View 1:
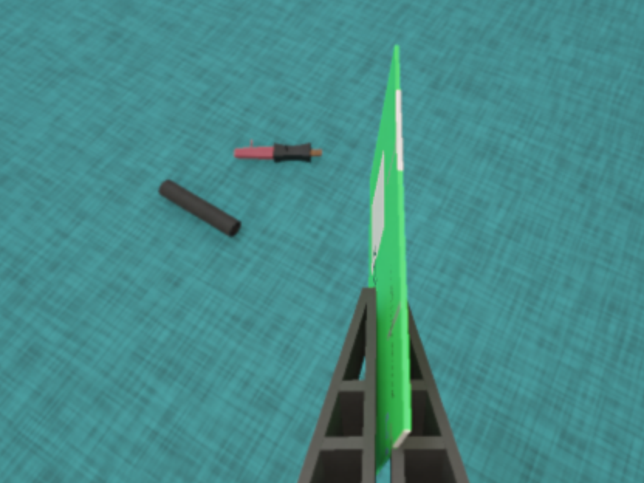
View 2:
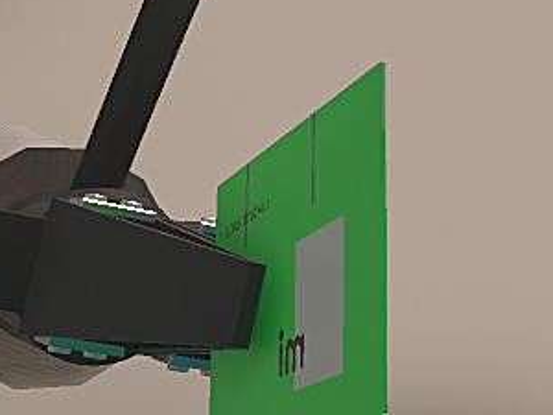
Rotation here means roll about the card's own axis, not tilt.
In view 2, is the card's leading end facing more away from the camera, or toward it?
Toward
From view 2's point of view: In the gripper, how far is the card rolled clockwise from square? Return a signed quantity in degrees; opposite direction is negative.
-7
